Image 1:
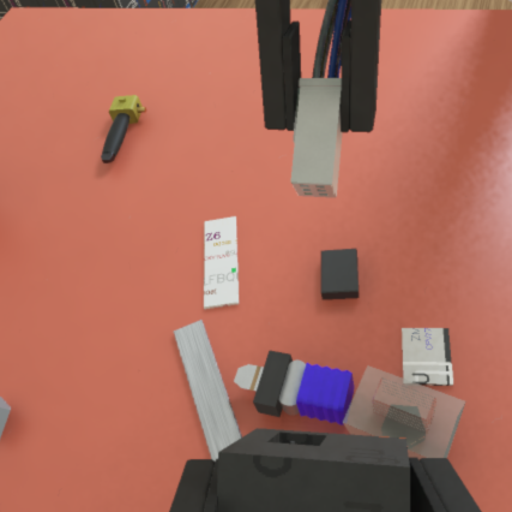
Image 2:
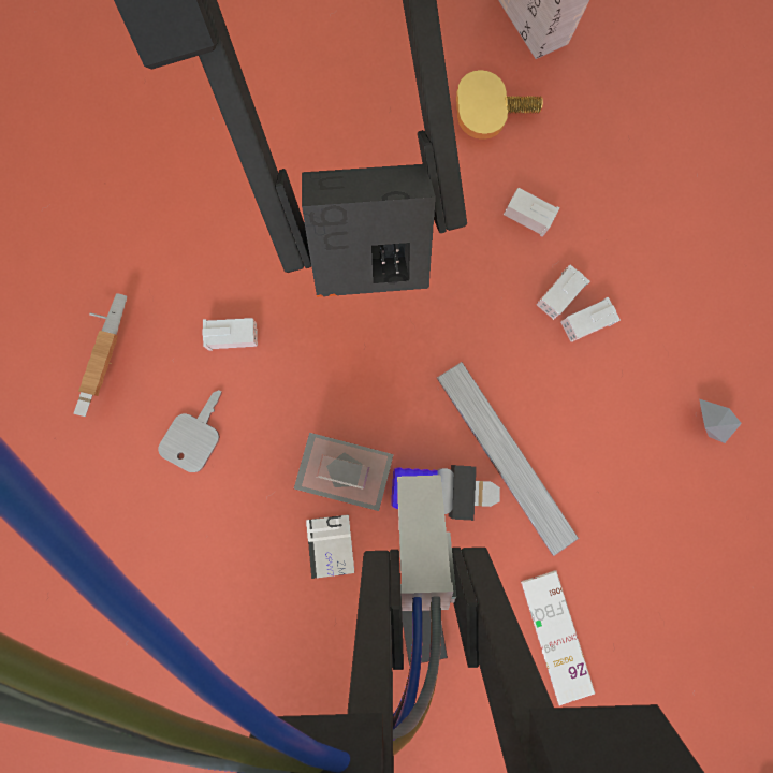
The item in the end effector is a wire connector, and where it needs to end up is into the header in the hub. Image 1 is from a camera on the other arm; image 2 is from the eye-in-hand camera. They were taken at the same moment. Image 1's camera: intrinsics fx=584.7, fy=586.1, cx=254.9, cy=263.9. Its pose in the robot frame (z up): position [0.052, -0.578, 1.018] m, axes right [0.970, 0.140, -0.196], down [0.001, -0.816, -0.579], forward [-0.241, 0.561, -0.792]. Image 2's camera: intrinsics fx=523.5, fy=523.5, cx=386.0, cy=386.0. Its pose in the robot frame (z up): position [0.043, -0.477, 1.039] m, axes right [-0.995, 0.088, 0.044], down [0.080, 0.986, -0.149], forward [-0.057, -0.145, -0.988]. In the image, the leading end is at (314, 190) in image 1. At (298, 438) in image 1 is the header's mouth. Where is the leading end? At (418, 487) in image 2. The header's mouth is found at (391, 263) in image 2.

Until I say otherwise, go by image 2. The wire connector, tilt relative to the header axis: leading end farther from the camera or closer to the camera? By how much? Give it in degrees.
1° farther
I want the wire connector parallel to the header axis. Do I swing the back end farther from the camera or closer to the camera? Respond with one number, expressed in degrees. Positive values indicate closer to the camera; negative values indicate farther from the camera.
-1
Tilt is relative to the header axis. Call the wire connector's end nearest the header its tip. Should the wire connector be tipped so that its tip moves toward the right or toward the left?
Its tip should move toward the left.
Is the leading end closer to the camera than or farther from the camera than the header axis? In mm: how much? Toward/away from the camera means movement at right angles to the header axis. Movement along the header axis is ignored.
22.4 mm farther
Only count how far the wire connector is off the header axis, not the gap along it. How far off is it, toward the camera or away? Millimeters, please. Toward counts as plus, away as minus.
-22.4 mm
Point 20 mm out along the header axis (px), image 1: (300, 347)
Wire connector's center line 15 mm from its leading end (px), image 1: (319, 137)
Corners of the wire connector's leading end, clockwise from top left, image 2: (397, 476), (440, 474), (437, 498), (397, 499)
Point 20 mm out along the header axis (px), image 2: (398, 312)
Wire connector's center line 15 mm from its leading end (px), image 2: (422, 543)
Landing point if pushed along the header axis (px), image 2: (393, 316)
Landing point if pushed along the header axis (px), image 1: (309, 424)
